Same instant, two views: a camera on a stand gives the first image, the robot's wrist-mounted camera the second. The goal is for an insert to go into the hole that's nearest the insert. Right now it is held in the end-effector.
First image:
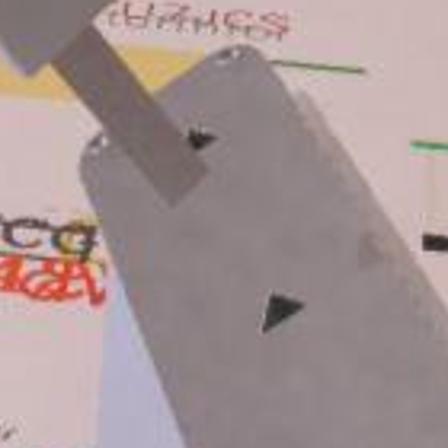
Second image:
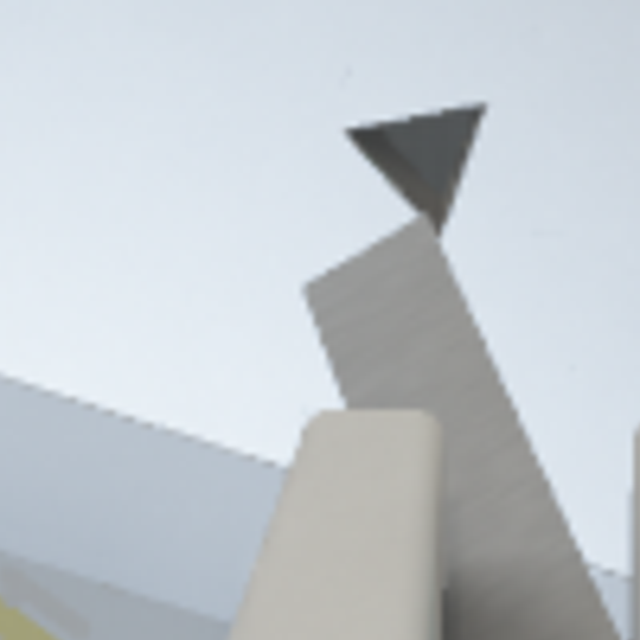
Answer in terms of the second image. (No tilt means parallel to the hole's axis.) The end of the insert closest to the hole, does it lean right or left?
It leans left.

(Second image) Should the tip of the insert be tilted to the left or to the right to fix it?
The tip should be tilted to the right.

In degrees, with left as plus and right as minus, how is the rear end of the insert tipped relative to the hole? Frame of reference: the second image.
-10°

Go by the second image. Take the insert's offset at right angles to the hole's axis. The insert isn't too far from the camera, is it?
No, it isn't.

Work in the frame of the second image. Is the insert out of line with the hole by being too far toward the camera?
Yes

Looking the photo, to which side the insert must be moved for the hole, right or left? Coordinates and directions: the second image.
Right

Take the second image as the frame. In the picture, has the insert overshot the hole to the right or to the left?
It has overshot to the left.

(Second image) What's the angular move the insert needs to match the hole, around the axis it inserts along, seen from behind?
18 degrees clockwise

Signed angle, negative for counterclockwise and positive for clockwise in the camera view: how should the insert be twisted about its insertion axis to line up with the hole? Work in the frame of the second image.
18°
